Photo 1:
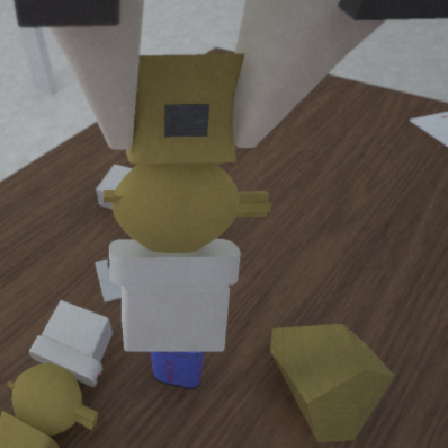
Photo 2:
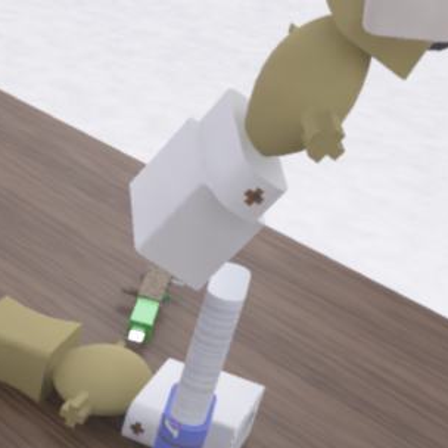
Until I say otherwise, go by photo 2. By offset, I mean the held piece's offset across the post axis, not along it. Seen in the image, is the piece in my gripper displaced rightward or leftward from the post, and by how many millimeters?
Leftward, 18.2 mm
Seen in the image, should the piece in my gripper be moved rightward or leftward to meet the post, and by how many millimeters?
Rightward, 18.2 mm
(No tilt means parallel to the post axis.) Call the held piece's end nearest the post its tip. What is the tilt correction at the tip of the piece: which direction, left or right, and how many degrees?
Right, 27°
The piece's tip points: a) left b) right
a
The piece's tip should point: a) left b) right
b
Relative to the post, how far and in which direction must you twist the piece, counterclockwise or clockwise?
Twist it 16° clockwise.
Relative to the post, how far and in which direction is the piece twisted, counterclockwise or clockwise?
It's twisted 16° counterclockwise.
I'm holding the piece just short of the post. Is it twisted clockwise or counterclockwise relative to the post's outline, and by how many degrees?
Counterclockwise, 16 degrees.
